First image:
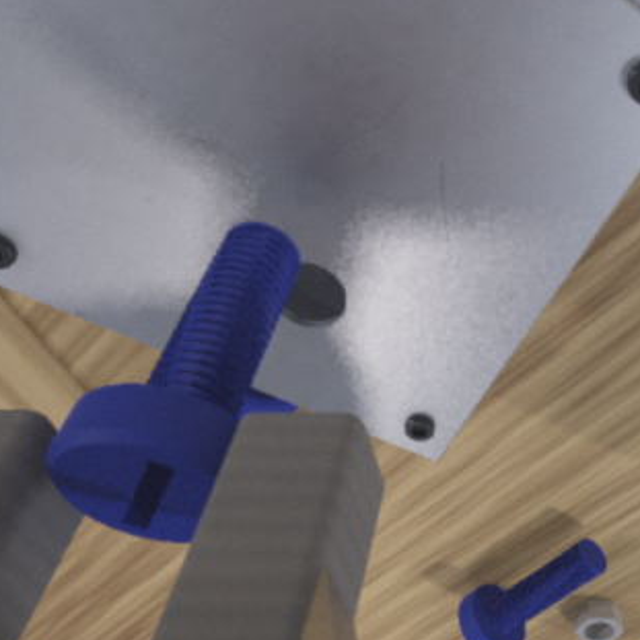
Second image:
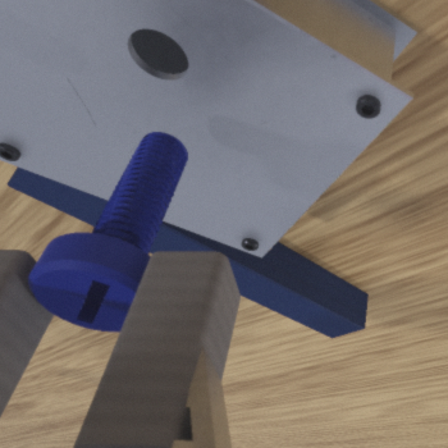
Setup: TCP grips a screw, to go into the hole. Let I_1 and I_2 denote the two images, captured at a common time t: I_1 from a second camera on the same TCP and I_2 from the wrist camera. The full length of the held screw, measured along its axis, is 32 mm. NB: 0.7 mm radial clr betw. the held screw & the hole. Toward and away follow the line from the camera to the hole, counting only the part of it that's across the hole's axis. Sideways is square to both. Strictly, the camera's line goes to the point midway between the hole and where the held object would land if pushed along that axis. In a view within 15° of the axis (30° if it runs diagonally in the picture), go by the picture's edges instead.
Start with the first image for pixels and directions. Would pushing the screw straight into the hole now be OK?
No. Tilt the screw's tail end 10° to the near side, pivoting on its tip. Shift the screw 6 mm right and 9 mm to the far side. Then slide it straight in.
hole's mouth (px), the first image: (308, 295)
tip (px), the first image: (263, 250)
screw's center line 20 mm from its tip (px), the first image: (199, 386)
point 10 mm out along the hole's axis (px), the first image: (289, 340)
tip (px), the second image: (165, 150)
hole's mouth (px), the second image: (158, 55)
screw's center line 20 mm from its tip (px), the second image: (124, 234)
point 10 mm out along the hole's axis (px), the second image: (137, 97)
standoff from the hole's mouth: 10 mm
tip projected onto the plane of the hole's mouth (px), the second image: (181, 110)
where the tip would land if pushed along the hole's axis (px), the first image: (285, 211)
